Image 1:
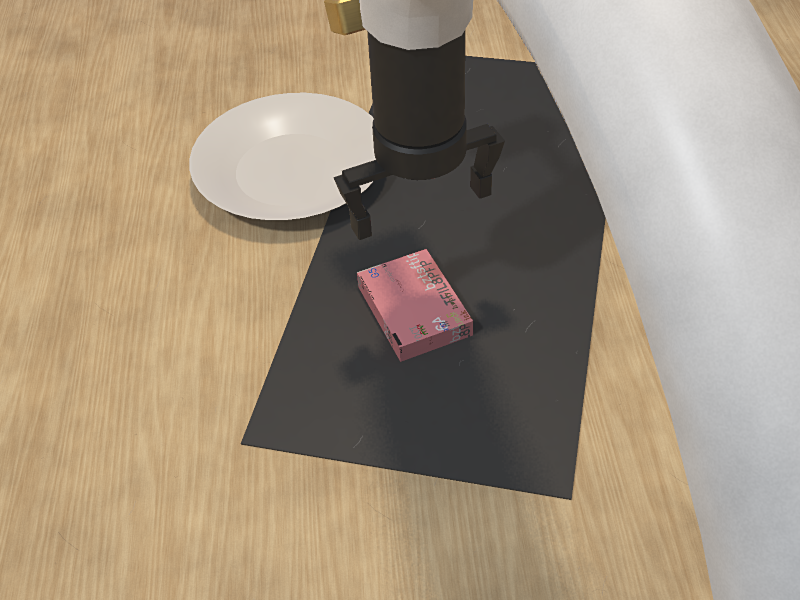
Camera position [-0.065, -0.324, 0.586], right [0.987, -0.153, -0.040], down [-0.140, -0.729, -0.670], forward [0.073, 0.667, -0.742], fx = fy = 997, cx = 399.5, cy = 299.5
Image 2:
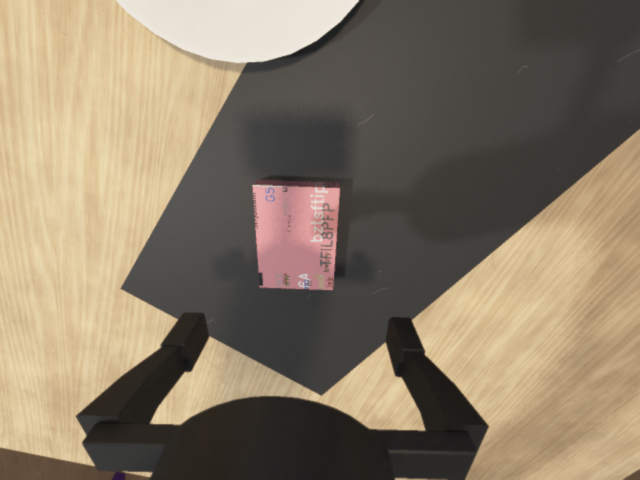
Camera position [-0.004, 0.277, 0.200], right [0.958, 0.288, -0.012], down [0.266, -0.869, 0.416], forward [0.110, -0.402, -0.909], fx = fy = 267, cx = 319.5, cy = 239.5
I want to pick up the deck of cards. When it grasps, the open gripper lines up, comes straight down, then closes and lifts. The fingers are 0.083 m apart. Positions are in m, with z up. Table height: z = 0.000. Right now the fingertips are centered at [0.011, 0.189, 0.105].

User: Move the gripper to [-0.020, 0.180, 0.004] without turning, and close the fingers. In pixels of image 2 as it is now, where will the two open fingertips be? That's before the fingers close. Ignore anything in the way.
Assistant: [217, 237] and [320, 239]

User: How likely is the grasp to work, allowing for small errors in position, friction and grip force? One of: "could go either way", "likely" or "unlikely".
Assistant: unlikely

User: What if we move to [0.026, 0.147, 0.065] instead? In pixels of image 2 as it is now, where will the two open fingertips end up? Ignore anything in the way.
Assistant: [247, 335] and [371, 338]

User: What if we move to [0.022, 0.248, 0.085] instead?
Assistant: [265, 201] and [451, 205]

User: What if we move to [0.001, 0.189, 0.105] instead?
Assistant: [186, 320] and [366, 324]

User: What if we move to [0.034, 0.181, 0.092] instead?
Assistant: [258, 328] and [416, 332]

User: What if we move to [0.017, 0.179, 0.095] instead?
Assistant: [223, 329] and [385, 333]

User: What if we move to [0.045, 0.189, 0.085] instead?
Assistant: [284, 314] and [437, 318]

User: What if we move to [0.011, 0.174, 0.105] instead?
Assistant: [203, 349] and [374, 353]

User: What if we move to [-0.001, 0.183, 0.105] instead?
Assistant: [181, 329] and [359, 333]
